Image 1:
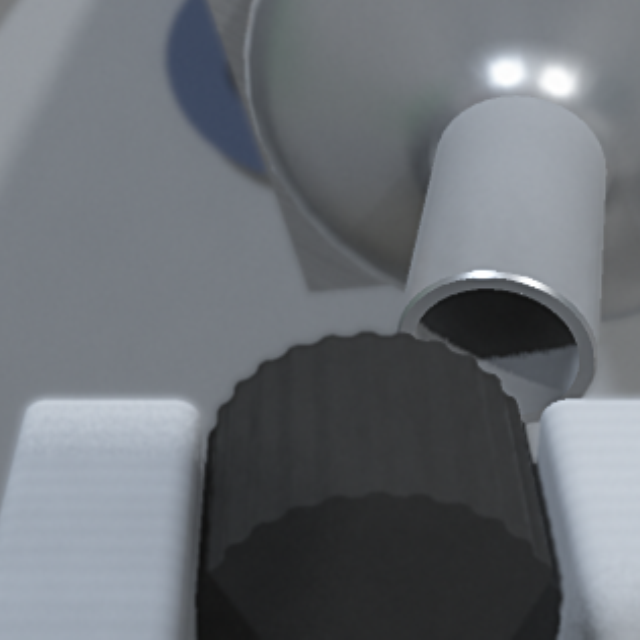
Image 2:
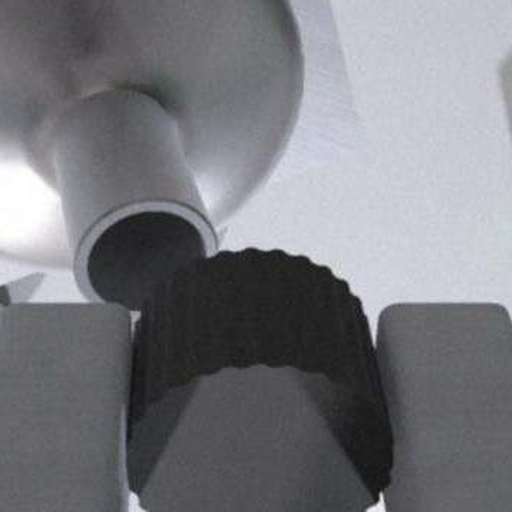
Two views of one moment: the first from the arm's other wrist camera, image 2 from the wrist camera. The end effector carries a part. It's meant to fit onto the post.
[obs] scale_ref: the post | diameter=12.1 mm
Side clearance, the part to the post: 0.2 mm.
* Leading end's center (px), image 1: (367, 458)
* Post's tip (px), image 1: (494, 354)
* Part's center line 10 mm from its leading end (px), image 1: (376, 607)
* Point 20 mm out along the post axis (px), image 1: (457, 634)
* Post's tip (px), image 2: (147, 262)
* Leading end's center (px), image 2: (251, 341)
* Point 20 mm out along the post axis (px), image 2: (199, 445)
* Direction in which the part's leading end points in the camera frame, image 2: [0.00, -0.48, 0.88]
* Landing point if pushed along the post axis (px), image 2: (219, 259)
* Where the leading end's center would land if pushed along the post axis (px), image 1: (395, 331)

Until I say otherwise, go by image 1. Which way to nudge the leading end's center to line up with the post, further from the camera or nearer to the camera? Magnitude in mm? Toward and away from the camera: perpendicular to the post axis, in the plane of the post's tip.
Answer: Further, 0.2 mm

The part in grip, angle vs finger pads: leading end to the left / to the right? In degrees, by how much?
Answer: 0.0°

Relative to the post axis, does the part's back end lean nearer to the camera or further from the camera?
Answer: Nearer

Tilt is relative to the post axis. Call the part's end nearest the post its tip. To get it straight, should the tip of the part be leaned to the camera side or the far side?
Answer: Lean it 3.9° to the camera side.

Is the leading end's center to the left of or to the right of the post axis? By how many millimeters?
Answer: Left, 6.1 mm

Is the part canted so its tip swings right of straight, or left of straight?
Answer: Left

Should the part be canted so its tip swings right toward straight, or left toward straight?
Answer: Right
